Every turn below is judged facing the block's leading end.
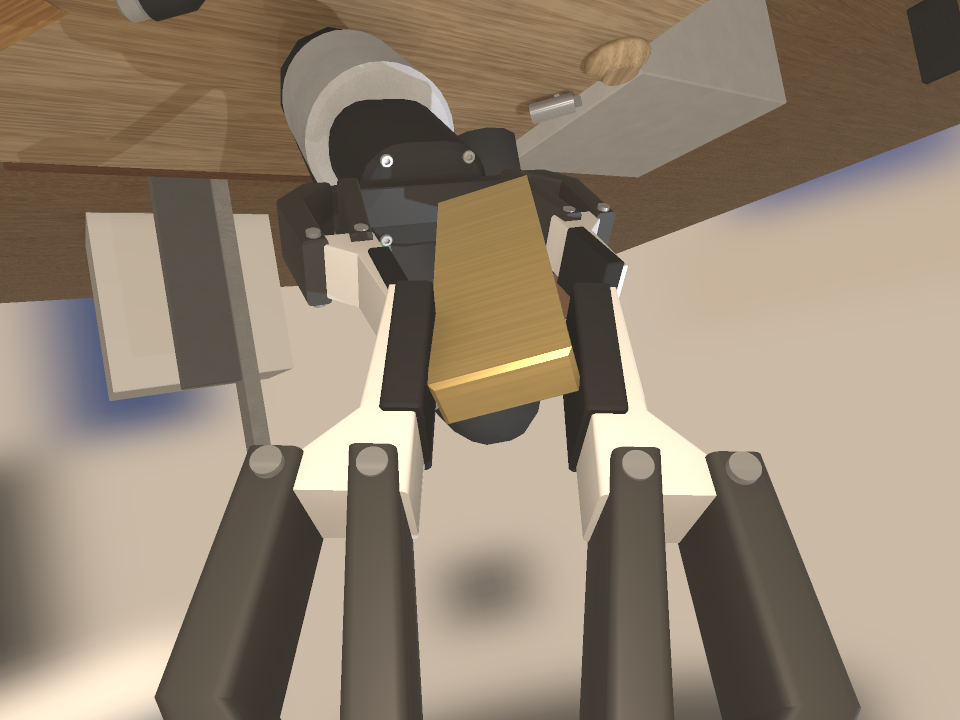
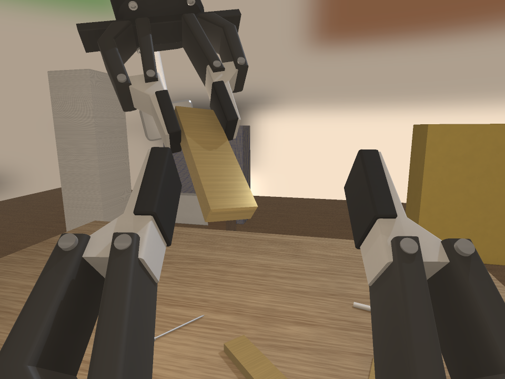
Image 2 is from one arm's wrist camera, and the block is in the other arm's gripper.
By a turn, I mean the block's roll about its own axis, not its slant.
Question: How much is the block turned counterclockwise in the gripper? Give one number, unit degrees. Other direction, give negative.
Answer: -18
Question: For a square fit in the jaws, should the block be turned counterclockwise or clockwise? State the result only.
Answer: counterclockwise
